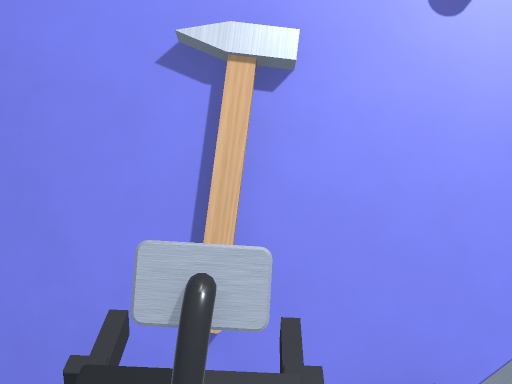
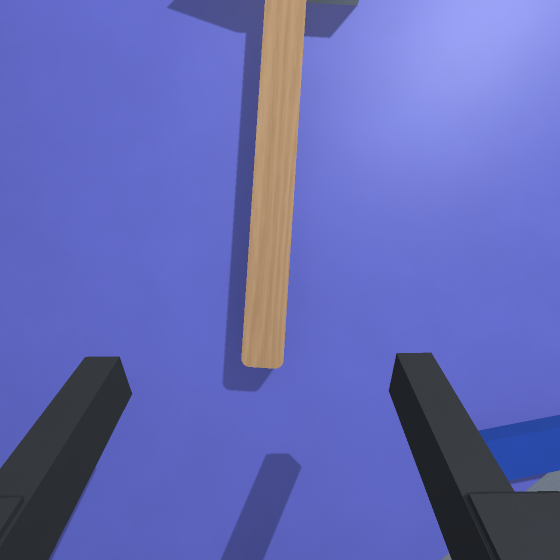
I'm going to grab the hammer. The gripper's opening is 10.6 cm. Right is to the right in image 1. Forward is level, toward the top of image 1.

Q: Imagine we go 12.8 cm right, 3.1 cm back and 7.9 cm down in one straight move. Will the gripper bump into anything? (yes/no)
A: yes
